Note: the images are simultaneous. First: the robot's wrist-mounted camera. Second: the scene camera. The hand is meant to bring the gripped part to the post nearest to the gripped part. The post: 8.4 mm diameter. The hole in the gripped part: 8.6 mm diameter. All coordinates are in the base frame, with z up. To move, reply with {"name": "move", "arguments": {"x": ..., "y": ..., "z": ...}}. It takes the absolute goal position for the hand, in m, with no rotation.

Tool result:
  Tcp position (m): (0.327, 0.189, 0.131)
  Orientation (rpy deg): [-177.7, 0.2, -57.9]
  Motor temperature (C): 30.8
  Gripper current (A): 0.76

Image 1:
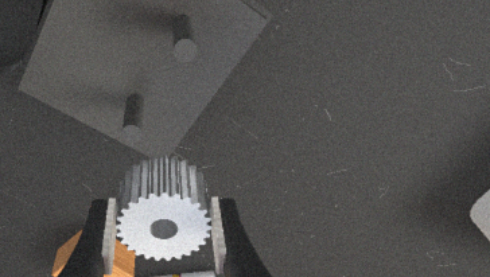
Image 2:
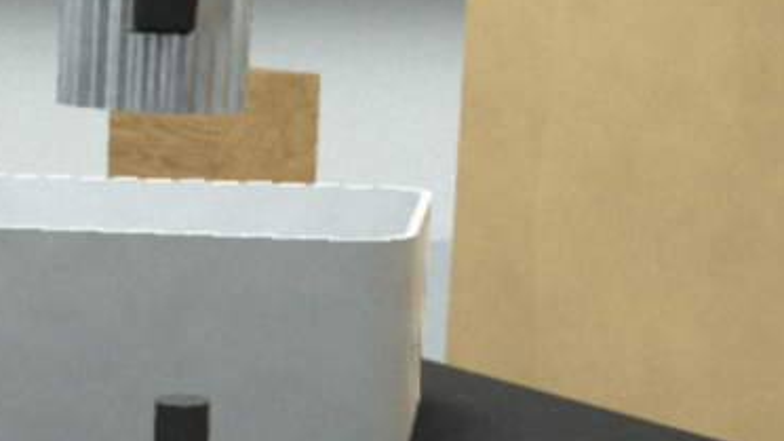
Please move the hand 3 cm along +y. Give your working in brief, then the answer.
Now at (0.327, 0.189, 0.131)
Move by (0.000, 0.030, 0.000)
x: 0.327 + 0.000 = 0.327
y: 0.189 + 0.030 = 0.219
z: 0.131 + 0.000 = 0.131
Final answer: {"name": "move", "arguments": {"x": 0.327, "y": 0.219, "z": 0.131}}
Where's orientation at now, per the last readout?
[-177.7, 0.2, -57.9]
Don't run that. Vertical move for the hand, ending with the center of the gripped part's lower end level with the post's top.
{"name": "move", "arguments": {"x": 0.327, "y": 0.189, "z": 0.088}}
